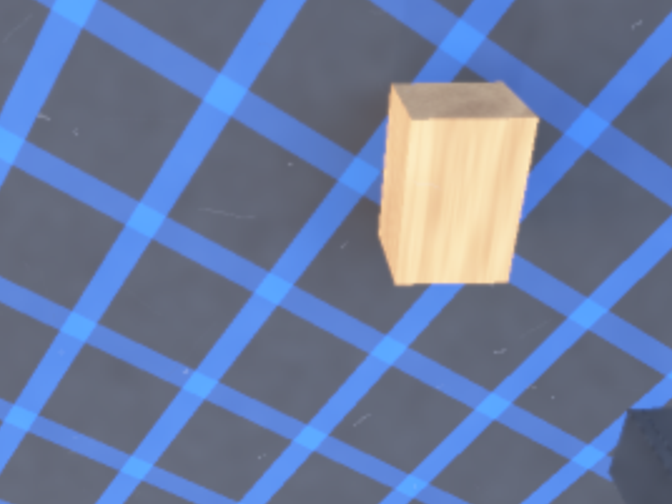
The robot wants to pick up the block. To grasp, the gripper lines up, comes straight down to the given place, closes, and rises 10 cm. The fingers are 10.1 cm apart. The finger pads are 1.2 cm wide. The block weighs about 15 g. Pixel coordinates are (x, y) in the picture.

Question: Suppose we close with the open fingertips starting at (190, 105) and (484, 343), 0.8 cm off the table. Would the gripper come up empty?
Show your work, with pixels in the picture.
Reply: Way in: clear.
The fingers overlap it by 1.6 cm from their tips.
They meet a corner or a slope.
That's too steep for friction to hold.
Answer: Yes.
